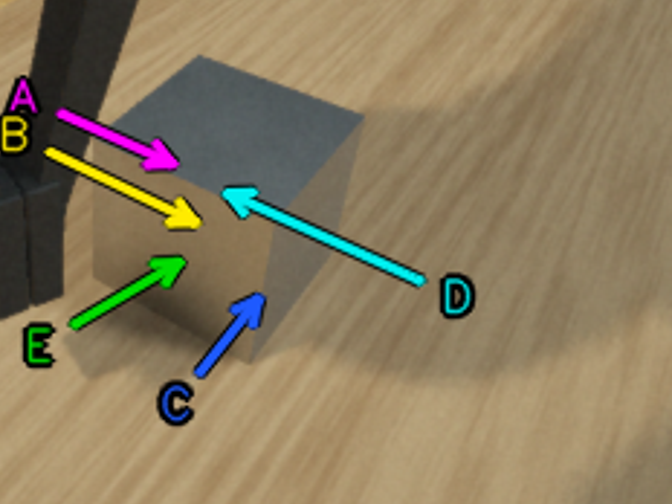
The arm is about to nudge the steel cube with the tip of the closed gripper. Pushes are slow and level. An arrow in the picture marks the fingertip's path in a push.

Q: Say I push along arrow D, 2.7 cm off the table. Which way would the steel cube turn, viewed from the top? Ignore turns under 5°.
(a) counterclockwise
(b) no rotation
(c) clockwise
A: c
